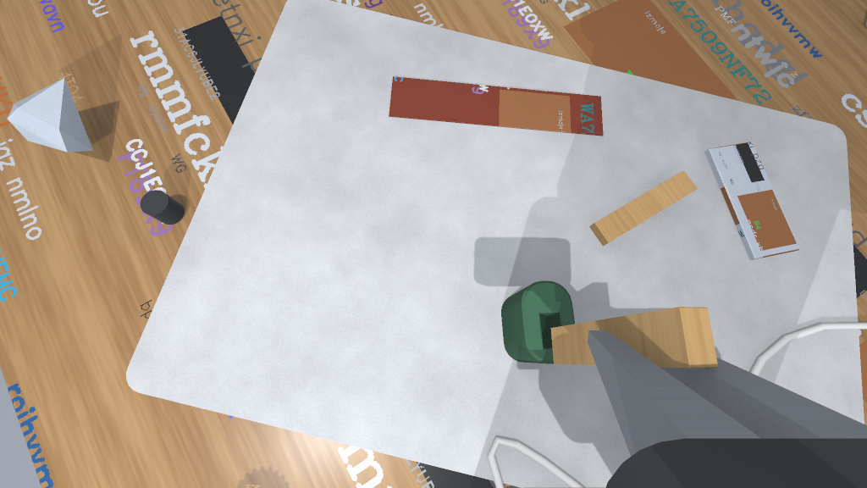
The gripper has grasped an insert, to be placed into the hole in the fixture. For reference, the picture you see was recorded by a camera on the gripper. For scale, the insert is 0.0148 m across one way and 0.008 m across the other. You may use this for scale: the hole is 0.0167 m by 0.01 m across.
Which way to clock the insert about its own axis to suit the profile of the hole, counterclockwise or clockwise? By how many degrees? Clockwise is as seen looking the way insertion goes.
2.5° counterclockwise

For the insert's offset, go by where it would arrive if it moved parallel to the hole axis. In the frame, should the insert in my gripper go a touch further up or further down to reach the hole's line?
up

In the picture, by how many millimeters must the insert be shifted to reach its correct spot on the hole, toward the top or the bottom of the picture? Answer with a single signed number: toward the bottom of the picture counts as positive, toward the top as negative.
-7.2 mm

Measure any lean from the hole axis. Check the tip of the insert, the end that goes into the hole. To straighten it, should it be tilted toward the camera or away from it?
Away from it

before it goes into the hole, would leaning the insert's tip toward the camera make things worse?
yes

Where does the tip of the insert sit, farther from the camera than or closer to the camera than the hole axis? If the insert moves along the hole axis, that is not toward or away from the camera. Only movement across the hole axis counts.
closer

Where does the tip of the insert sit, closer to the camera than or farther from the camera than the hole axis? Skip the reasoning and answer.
closer

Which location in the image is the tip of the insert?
x=560, y=345

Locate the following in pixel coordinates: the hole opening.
x=552, y=330

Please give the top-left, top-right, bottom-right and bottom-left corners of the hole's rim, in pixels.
x=540, y=312, x=560, y=312, x=564, y=347, x=544, y=348

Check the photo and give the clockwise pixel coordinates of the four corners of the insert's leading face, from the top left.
x=550, y=328, x=568, y=328, x=571, y=363, x=553, y=363

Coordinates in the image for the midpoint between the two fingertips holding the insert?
x=621, y=335

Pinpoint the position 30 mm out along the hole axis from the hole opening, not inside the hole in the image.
x=577, y=325

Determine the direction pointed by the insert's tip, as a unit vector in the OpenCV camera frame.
[-0.16, 0.27, 0.95]

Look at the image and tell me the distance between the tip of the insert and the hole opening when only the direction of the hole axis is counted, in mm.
19.9

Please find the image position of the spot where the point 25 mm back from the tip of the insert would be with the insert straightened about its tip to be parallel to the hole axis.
x=586, y=344

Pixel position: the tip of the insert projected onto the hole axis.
x=568, y=327
